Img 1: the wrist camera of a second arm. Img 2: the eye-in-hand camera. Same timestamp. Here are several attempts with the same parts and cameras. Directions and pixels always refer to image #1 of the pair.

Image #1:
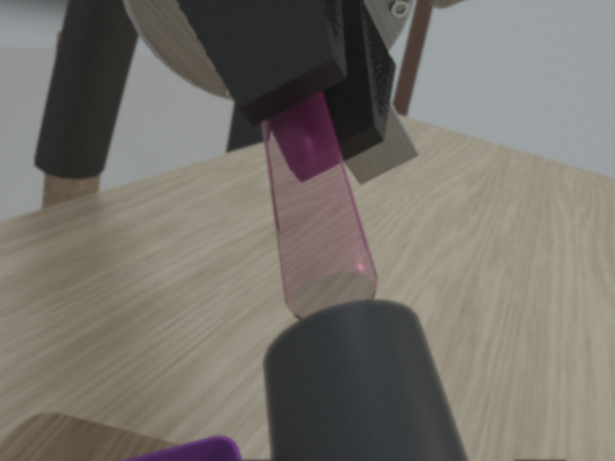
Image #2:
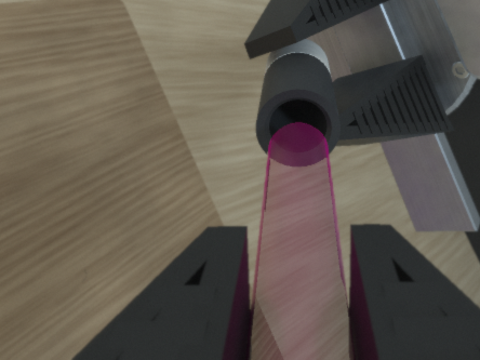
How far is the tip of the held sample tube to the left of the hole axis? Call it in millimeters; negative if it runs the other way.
0
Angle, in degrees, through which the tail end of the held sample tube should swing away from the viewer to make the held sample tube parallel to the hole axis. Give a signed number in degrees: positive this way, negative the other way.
0

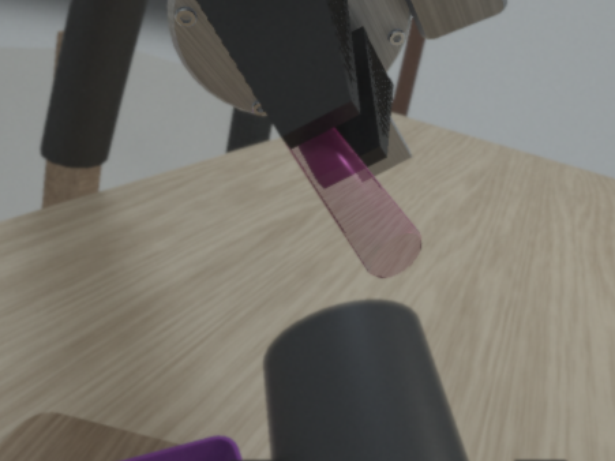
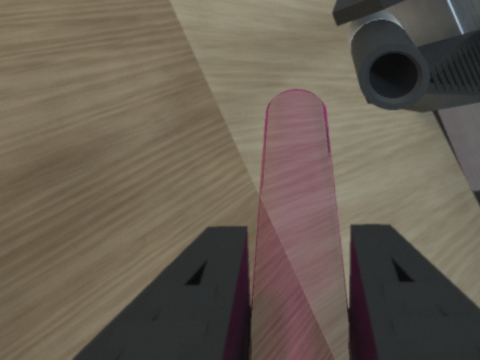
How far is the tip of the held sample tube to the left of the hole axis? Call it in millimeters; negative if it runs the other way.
-9
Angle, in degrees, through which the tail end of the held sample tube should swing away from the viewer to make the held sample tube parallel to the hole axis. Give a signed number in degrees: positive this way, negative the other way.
-1

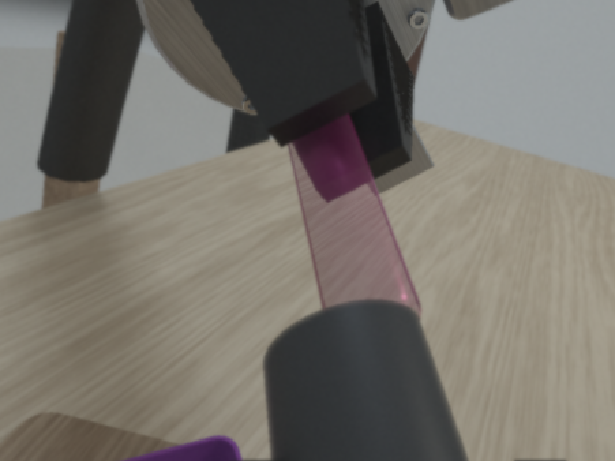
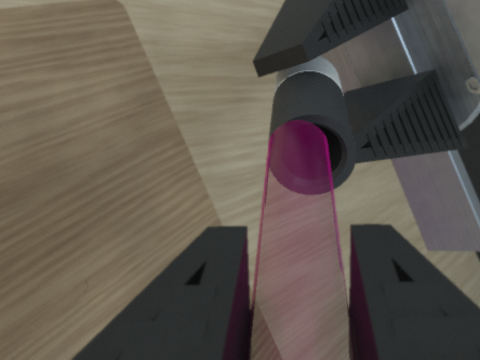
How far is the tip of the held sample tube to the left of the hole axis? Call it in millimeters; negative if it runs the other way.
-4
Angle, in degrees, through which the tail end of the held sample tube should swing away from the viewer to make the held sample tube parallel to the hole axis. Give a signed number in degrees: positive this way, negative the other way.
0

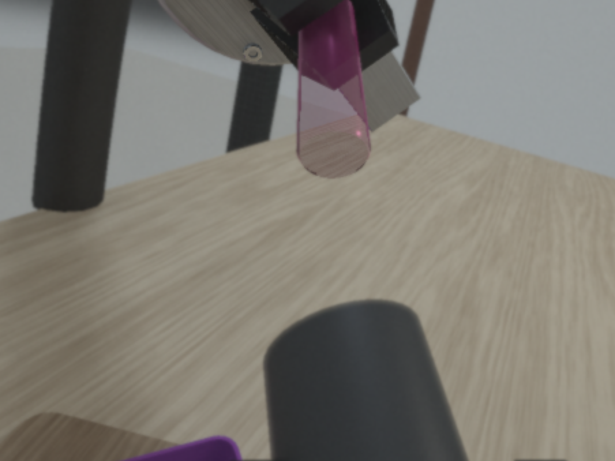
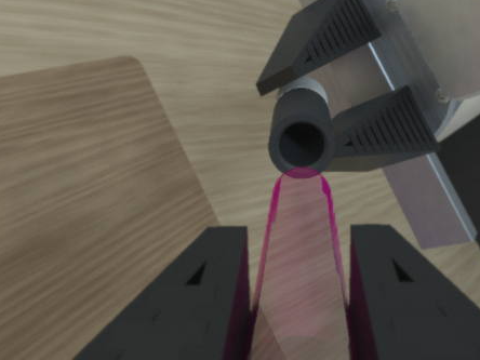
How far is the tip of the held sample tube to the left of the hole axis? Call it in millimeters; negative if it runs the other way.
-4
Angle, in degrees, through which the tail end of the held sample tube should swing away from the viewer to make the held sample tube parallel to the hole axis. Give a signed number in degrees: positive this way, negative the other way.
3

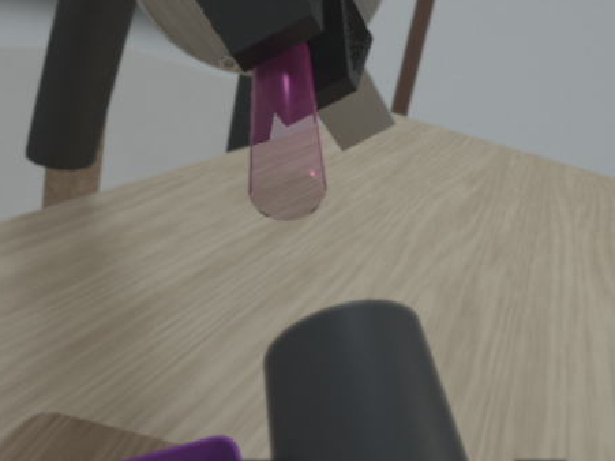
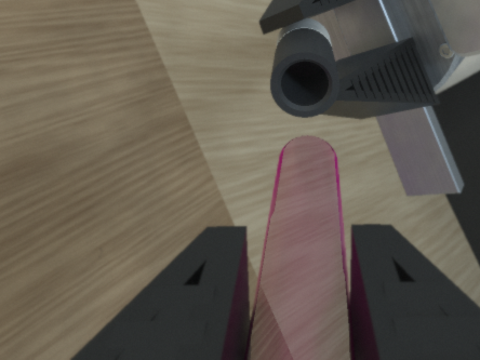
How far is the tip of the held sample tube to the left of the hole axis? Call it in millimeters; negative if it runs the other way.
3
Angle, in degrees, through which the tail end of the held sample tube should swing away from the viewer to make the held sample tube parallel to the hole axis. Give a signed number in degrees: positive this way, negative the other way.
-1
